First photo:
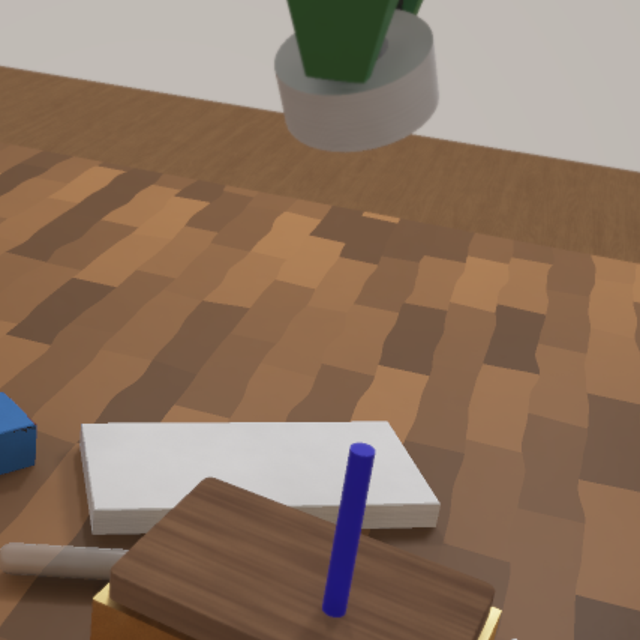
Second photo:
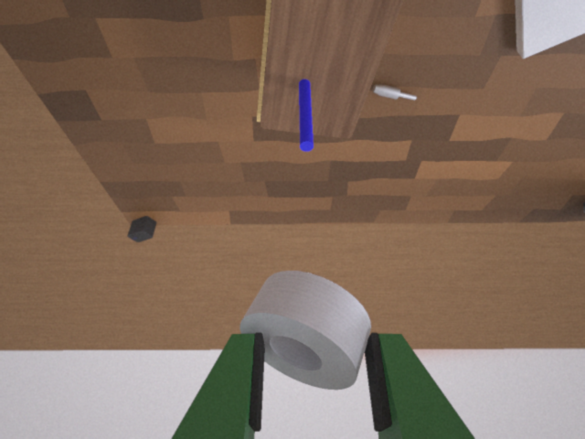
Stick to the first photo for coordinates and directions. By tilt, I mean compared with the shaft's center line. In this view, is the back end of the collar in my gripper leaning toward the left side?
Yes
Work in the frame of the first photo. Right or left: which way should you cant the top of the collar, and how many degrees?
Right, 14 degrees
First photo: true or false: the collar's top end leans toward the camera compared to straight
true
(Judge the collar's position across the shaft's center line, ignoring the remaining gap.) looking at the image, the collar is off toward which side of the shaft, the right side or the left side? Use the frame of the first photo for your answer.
the left side
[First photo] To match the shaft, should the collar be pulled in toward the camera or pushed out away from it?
Pulled in
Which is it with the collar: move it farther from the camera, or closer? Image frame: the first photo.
Move it closer to the camera, 2.1 mm.
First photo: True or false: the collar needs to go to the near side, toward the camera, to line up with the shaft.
True
